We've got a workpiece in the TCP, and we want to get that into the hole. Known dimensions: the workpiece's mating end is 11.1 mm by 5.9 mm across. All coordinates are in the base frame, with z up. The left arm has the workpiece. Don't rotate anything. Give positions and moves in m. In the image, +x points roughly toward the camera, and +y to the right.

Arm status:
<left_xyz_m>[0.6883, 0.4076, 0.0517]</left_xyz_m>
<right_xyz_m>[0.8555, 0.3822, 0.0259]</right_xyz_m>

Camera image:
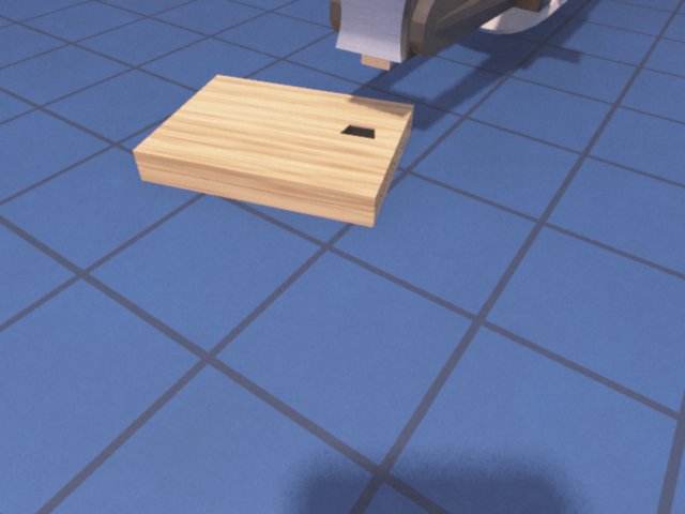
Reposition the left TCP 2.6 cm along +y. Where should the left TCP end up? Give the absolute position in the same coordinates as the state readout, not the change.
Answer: [0.6883, 0.4336, 0.0517]

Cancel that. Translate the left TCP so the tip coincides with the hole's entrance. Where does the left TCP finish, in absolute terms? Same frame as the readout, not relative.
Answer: [0.6949, 0.4007, 0.0287]
